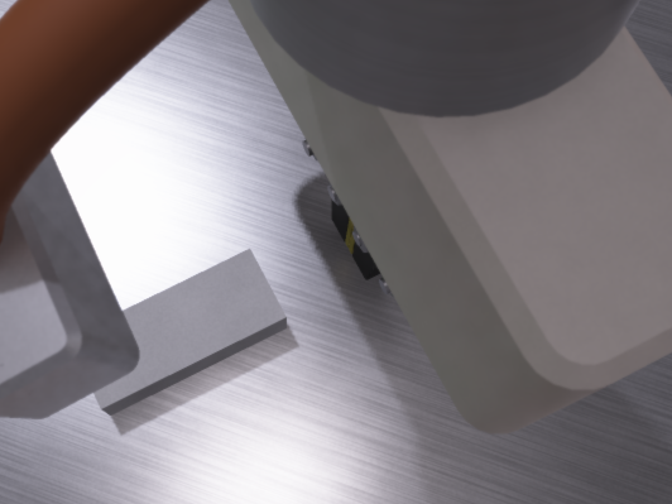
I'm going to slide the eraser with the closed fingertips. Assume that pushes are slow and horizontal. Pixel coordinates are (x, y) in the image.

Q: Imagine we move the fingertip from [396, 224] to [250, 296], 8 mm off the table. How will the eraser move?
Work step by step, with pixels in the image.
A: In the image, it goes mostly left.
The center of mass is at [179, 332].
The push's line passes through the center of mass.
Pushing left, through the center of mass, slides it with almost no turn.
Answer: It slides along with almost no turn.
